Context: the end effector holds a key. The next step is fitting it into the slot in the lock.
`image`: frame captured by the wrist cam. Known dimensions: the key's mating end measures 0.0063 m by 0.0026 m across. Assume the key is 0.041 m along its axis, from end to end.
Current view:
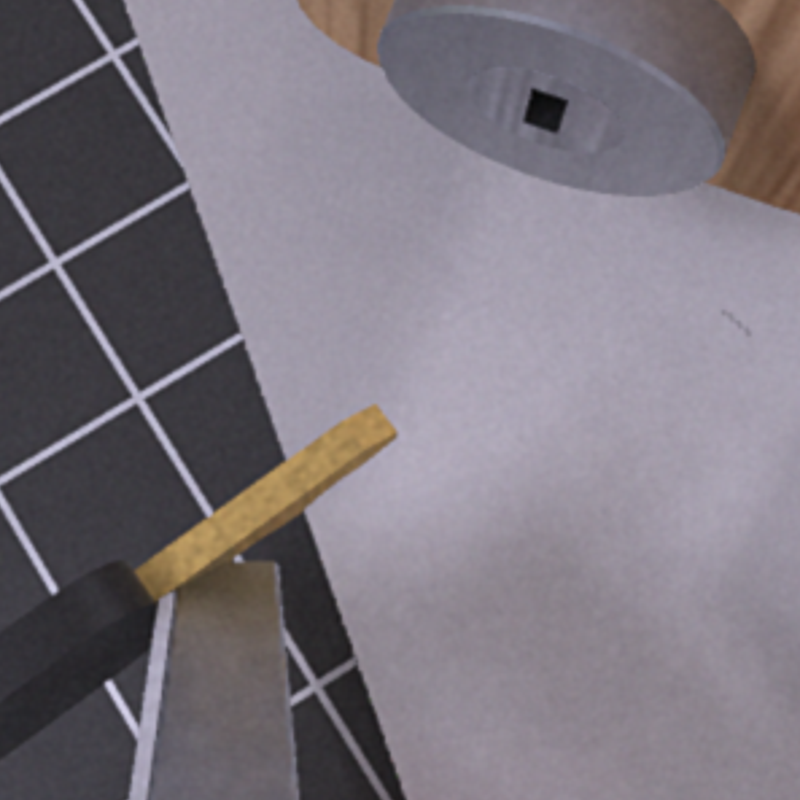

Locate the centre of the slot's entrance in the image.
[545, 111]
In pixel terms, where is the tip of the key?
[386, 420]
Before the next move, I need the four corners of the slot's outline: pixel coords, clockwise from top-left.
[532, 86], [568, 99], [557, 134], [522, 121]
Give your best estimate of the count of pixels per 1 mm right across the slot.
13.4
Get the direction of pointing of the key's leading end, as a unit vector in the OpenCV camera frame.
[0.81, -0.58, 0.14]
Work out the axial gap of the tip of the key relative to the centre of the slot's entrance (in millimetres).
26.9
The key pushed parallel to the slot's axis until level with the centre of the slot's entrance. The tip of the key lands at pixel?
[515, 88]
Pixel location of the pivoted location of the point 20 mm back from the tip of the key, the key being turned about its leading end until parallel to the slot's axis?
[281, 690]
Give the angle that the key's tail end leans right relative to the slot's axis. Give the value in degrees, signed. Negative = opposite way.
-32.3
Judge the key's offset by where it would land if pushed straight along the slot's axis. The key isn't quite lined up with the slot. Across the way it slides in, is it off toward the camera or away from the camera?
toward
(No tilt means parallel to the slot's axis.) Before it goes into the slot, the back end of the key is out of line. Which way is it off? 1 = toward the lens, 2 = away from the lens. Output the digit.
2
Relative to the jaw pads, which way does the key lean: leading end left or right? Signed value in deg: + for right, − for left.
+54.2
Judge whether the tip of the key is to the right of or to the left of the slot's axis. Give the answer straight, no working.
Left
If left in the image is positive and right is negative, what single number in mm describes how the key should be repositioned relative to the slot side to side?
-2.7 mm
